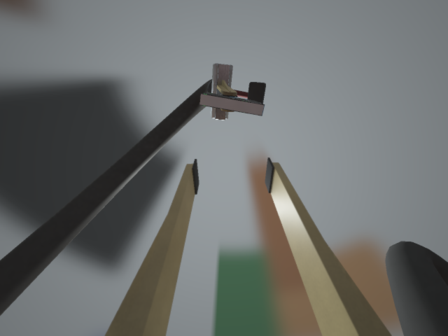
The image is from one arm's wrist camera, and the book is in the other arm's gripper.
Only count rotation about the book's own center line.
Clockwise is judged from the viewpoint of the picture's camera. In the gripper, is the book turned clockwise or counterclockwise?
clockwise
